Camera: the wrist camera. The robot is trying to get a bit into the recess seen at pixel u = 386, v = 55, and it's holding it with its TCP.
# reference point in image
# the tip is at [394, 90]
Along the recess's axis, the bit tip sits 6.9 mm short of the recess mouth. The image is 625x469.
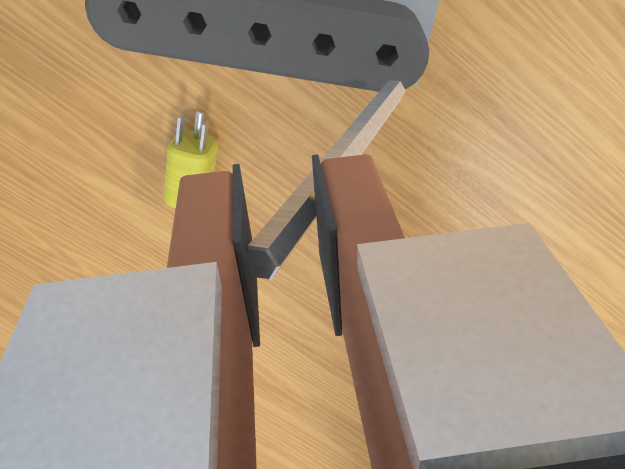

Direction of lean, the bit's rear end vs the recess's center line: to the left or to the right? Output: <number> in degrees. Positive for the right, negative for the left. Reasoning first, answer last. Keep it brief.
Tip at [394, 90]
50 mm back along its center line: [326, 178]
If it were straight, that would be at [419, 204]
The difference has a component of 84.8 px to the left
At about 6.34 px/mm, that's 84.8 / 6.34 = 13.4 mm
Its rear end leans asin(13.4 / 50) = 16° that way, so its tip points to the right
Final answer: -16
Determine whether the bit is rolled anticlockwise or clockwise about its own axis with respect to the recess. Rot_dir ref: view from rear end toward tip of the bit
Anticlockwise
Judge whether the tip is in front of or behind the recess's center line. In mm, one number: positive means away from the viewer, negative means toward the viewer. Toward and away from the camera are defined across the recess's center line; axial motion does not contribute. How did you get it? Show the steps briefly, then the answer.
Tip at [394, 90], recess at [386, 55]
Gap along the axis ≈ 6.9 mm
Pushed straight in, it lands at [392, 80]
Its miss has a component of 25.2 px away from the viewer
Scale that way ≈ 4.1 px/mm
Offset = 25.2 / 4.1 = 6.1 mm
Final answer: 6.1
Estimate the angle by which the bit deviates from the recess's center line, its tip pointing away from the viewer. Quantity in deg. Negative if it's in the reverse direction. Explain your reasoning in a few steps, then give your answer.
Tip at [394, 90]
50 mm back along its center line: [326, 178]
If it were straight, that would be at [419, 204]
The difference has a component of 38.7 px toward the viewer
At about 5.47 px/mm, that's 38.7 / 5.47 = 7.1 mm
Its rear end leans asin(7.1 / 50) = 8° that way, so its tip points away from the viewer
Final answer: 8
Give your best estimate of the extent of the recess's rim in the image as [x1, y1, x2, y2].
[375, 44, 398, 66]
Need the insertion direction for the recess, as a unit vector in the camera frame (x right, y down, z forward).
[0.04, -0.57, 0.82]
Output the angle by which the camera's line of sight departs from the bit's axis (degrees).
20 degrees
